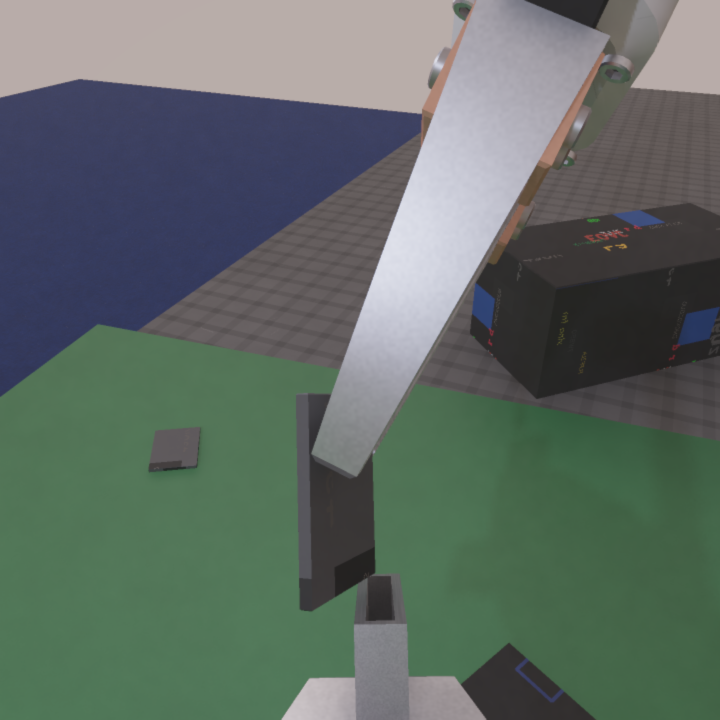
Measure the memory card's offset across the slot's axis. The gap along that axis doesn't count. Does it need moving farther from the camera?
Yes.
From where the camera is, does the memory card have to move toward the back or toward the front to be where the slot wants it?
back
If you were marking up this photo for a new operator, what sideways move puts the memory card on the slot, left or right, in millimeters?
Right, 6.3 mm
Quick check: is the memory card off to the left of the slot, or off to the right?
It's off to the left.
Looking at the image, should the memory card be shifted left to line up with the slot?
No
